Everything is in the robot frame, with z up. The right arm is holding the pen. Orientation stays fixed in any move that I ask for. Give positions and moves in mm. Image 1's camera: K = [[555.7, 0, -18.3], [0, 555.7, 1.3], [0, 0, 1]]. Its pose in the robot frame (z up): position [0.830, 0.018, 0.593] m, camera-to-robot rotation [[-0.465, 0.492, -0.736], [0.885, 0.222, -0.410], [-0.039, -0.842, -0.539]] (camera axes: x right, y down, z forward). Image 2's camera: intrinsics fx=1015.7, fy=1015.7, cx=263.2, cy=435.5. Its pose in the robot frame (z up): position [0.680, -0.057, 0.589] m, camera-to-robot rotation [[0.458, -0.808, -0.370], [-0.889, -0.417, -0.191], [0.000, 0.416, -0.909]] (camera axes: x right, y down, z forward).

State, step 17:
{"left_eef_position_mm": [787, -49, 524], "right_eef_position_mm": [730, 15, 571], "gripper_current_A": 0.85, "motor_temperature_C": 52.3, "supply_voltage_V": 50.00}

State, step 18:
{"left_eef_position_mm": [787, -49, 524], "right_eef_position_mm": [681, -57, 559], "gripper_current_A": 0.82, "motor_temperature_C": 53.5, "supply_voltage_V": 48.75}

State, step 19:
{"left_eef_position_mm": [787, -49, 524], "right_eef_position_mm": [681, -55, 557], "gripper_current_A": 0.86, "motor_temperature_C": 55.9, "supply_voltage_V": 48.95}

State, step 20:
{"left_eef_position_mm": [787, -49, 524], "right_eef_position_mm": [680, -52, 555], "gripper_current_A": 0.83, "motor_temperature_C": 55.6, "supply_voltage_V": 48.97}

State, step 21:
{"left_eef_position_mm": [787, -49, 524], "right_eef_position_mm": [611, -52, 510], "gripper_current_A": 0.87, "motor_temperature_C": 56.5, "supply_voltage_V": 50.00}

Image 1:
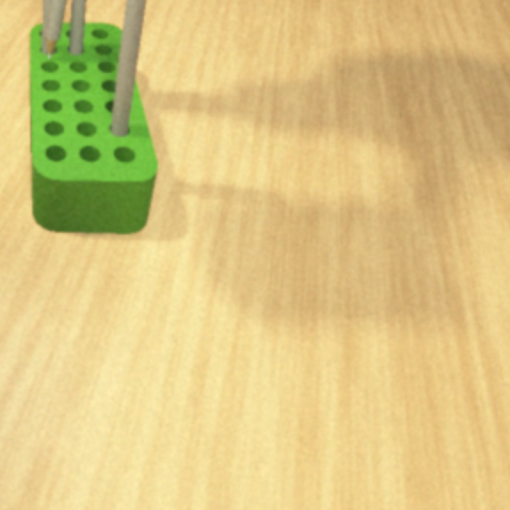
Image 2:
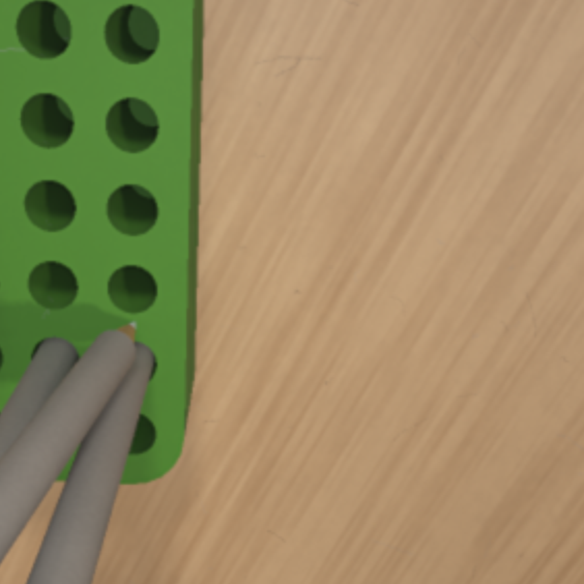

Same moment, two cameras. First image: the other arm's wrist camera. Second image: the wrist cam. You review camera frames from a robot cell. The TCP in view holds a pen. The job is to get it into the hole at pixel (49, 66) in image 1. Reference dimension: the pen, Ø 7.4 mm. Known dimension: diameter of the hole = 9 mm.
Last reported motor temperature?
56.5 C

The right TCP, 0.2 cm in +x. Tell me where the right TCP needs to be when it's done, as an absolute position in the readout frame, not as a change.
[613, -52, 510]
